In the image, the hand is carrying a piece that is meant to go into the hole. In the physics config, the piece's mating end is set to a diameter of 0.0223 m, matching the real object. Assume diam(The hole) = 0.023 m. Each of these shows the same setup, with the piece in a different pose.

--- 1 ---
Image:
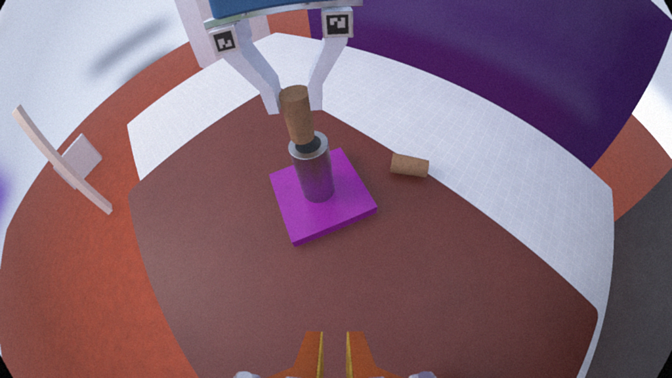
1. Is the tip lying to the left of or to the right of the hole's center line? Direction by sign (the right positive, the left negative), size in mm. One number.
-3.0

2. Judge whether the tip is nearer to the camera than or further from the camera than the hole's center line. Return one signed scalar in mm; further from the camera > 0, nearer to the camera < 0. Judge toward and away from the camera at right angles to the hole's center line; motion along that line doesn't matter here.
+3.8
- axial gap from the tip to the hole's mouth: 6.7 mm

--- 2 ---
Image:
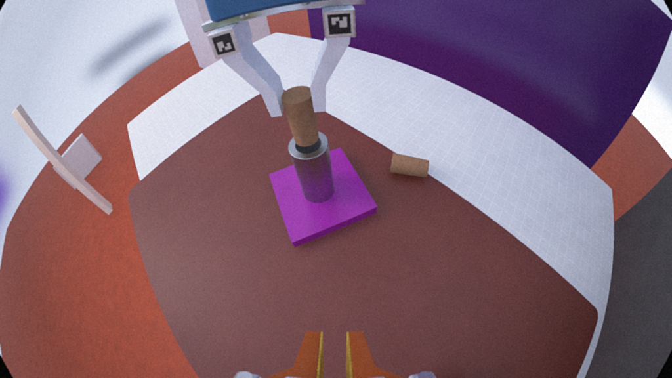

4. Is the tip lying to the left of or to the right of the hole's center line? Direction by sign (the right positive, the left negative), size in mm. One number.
0.0

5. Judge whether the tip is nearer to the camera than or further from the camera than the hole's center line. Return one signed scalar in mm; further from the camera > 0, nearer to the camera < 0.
0.0
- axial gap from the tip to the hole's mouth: 7.2 mm

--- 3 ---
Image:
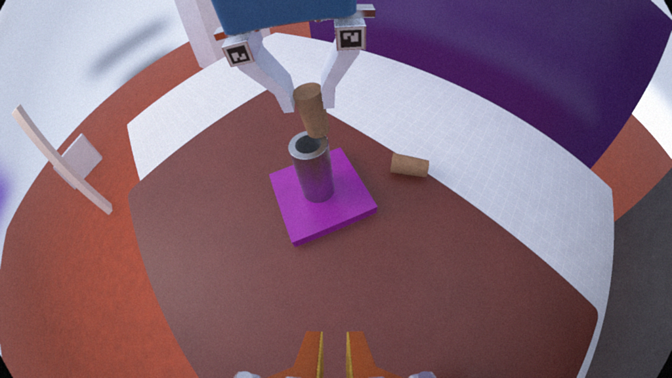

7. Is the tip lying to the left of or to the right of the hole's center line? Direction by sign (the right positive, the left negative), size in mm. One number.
+11.4

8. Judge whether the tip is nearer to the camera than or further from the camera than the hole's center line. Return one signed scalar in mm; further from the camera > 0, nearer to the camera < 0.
+13.8
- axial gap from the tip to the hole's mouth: 1.1 mm

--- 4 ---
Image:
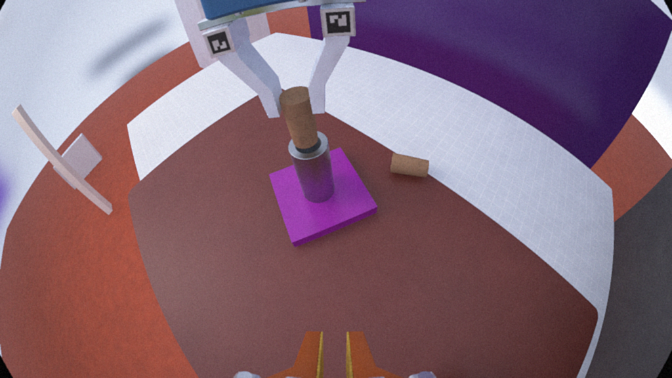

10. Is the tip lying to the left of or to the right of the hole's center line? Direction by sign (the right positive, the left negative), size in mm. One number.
-1.2

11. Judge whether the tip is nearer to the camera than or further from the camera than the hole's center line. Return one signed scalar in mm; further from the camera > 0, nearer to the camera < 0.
-4.8
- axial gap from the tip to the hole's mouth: 10.0 mm

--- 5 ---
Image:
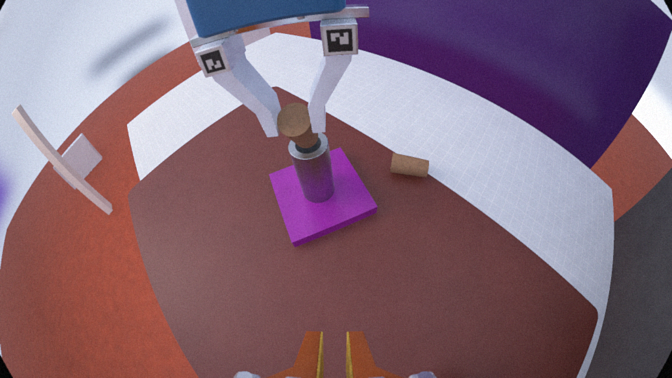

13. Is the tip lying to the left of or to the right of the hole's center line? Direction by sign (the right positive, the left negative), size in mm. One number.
-0.1

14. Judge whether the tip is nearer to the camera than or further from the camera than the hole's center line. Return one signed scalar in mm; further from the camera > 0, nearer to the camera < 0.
0.0
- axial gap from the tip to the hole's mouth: 9.3 mm

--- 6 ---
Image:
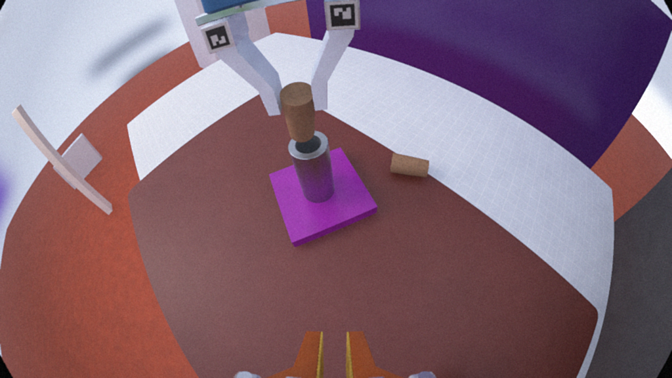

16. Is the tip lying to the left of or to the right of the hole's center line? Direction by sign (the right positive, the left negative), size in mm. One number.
-2.6

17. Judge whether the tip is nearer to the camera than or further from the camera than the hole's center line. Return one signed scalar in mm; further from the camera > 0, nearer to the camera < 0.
-0.2
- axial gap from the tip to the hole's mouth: 15.0 mm

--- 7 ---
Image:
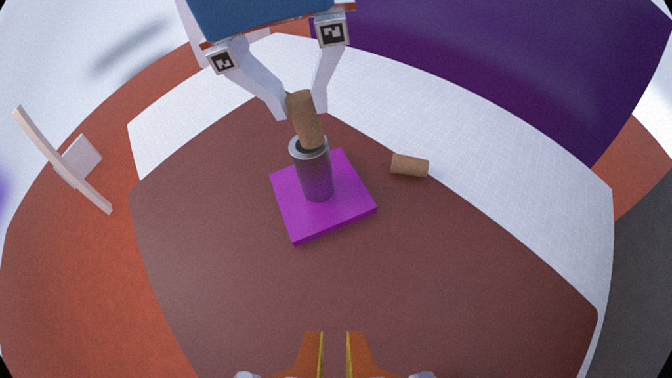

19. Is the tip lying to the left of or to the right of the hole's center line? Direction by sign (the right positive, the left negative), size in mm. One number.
+4.5
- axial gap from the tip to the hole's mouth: 2.1 mm

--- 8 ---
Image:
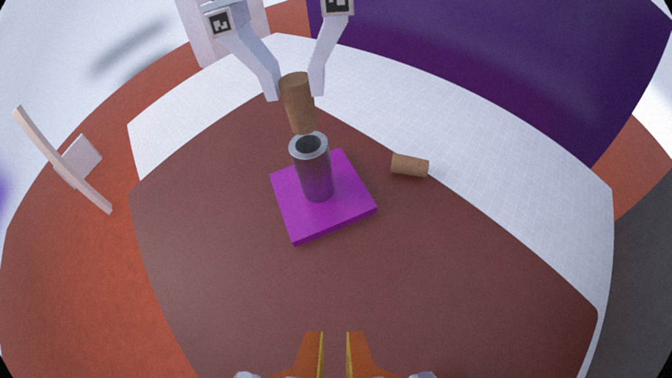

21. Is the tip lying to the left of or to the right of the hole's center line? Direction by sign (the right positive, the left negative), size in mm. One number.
+0.3

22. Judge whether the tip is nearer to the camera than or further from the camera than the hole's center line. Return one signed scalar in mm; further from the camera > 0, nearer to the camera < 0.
+0.1
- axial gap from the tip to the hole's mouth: 19.4 mm
